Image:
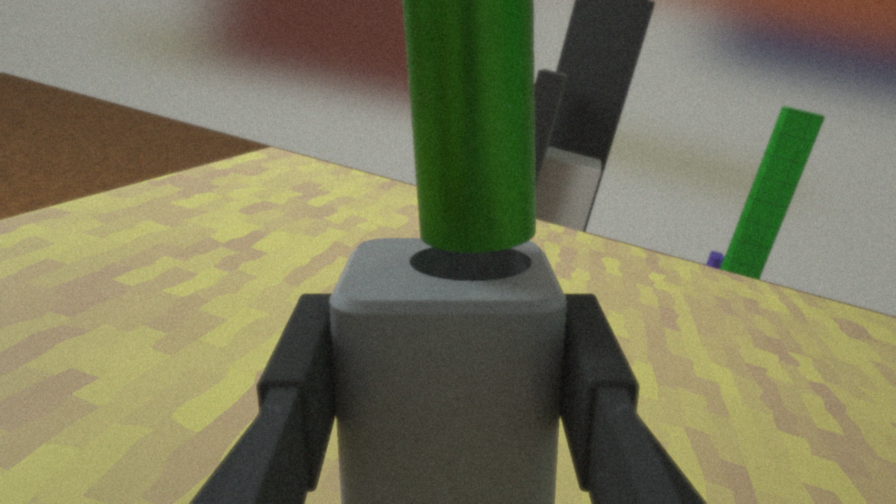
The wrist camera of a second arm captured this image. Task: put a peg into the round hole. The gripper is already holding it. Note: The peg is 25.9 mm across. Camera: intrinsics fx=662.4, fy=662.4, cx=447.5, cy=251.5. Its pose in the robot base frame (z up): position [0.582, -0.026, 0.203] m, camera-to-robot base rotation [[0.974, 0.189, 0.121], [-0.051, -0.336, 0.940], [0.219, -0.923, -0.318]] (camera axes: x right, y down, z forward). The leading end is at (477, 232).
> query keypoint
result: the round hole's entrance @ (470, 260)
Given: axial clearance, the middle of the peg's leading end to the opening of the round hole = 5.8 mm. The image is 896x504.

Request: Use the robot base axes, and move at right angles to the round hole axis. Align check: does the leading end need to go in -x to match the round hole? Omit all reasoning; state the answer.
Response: Yes
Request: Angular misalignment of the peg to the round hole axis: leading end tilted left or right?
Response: Right
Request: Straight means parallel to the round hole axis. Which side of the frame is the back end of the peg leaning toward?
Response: Left
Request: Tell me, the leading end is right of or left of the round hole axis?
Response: Right
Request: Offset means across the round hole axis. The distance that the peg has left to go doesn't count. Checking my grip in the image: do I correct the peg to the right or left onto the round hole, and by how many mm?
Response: Left, 1.5 mm
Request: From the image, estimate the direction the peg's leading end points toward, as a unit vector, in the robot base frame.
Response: [0.27, 0.01, -0.96]
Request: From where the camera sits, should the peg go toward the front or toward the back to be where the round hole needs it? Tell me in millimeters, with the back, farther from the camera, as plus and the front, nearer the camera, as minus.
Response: -2.7 mm
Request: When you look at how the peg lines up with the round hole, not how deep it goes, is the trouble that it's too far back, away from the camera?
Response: Yes
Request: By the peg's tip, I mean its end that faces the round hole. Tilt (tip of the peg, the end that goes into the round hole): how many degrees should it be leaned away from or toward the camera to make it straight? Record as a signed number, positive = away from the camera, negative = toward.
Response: -3°
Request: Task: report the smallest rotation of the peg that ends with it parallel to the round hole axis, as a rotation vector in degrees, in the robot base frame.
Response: [-3, 3, -1]
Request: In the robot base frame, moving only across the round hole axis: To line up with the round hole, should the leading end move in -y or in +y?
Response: -y
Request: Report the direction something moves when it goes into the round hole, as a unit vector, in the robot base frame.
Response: [0.22, -0.04, -0.98]
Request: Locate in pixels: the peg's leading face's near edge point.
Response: (478, 252)
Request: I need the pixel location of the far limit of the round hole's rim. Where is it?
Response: (470, 243)
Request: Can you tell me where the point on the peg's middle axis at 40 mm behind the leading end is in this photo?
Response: (469, 45)
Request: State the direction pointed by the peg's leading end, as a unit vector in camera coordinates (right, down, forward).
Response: [0.06, 0.94, 0.35]
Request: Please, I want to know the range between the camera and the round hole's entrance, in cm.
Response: 14.8 cm
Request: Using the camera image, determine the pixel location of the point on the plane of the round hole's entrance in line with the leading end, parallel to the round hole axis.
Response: (477, 256)
